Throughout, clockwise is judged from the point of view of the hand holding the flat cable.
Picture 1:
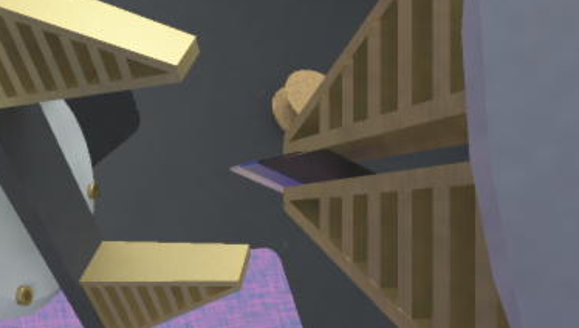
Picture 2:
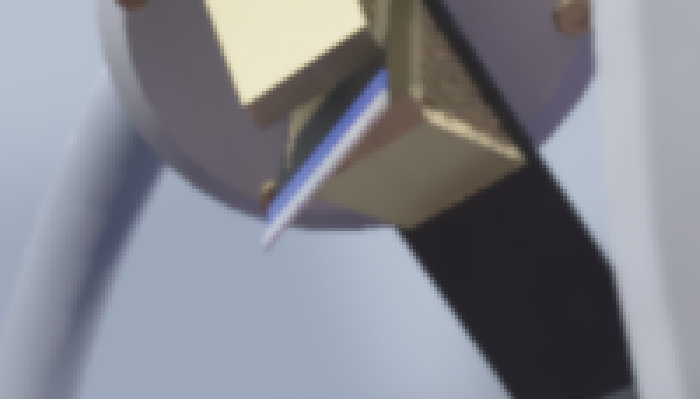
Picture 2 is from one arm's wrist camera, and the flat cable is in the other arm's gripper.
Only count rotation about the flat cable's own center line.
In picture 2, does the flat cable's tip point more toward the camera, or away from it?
Toward
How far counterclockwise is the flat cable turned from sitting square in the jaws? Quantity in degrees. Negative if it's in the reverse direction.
-20
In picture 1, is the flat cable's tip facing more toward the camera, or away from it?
Away
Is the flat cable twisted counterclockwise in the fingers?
No
